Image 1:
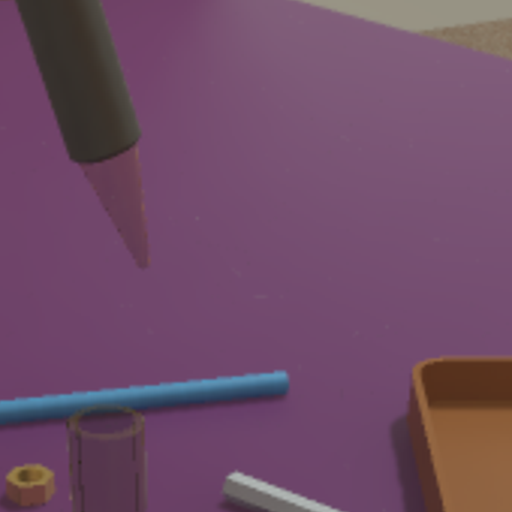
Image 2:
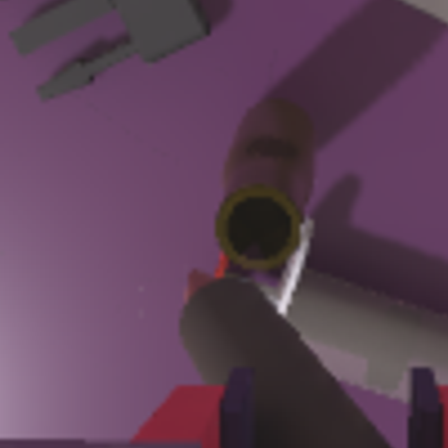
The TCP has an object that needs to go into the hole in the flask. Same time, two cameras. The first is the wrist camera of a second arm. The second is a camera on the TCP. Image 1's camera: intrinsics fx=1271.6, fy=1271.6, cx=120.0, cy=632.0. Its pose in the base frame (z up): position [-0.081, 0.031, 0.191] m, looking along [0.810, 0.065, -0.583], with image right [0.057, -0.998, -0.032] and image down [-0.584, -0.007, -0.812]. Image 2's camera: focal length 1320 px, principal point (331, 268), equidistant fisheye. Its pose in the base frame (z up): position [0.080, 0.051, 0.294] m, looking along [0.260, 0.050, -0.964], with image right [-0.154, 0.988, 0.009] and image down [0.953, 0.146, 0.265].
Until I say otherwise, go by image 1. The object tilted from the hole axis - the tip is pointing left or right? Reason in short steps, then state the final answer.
Tip at (144, 266)
30 mm back along its center line: (87, 89)
If it were straight, that would be at (140, 79)
The difference has a component of 54.1 px left
At about 6.35 px/mm, that's 54.1 / 6.35 = 8.5 mm
Its tail end leans asin(8.5 / 30) = 16° that way, so its tip points right
Final answer: Right
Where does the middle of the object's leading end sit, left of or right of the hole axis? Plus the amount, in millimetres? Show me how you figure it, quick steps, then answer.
Tip at (144, 266), hole at (105, 420)
Gap along the axis ≈ 28.3 mm
Pushed straight in, it lands at (148, 417)
Its miss has a component of 42.6 px right
Scale that way ≈ 5.44 px/mm
Offset = 42.6 / 5.44 = 7.8 mm
Final answer: Right, 7.8 mm
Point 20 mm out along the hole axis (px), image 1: (101, 316)
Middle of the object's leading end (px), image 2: (194, 276)
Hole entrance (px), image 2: (258, 228)
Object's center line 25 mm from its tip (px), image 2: (234, 334)
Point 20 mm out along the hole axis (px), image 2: (252, 260)
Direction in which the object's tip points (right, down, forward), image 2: [-0.29, -0.28, 0.91]
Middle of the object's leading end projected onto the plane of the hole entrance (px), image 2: (210, 229)
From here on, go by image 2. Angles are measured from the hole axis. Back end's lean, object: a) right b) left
a
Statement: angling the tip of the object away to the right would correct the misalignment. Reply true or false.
true
